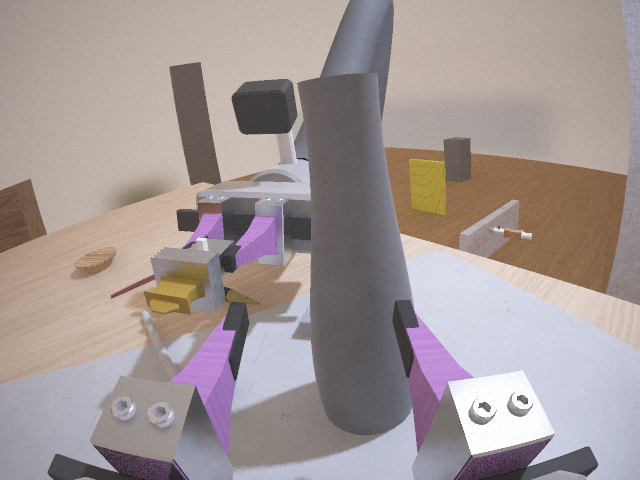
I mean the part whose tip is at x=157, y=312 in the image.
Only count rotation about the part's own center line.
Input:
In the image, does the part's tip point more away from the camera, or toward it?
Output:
toward
